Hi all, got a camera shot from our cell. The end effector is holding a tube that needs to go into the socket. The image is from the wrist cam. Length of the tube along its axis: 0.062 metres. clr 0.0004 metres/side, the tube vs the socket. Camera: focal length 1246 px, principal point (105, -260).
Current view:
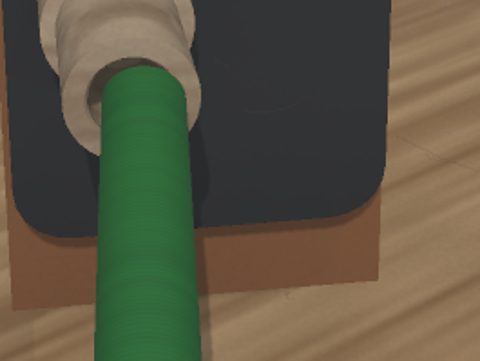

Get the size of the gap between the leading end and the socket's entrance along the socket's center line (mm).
2.0 mm

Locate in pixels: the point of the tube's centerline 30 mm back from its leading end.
(147, 316)

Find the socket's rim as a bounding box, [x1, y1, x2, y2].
[87, 59, 175, 139]

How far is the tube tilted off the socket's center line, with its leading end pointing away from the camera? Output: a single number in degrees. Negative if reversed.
-8

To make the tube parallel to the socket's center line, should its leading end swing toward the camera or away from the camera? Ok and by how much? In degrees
Away, 8°

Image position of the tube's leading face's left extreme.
(102, 105)

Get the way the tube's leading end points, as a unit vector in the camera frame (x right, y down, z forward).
[0.02, -0.41, 0.91]

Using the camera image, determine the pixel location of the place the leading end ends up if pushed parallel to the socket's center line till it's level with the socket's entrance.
(142, 91)

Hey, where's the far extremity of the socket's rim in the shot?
(139, 138)

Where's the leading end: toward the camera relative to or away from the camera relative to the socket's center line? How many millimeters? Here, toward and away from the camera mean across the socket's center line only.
Toward, 0.9 mm

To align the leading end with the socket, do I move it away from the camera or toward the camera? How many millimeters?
Away, 0.9 mm

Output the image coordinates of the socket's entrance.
(131, 100)

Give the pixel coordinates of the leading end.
(144, 100)

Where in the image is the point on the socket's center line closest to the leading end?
(133, 109)

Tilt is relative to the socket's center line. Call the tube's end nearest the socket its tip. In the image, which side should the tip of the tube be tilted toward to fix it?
Left

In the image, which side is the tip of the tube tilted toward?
Right
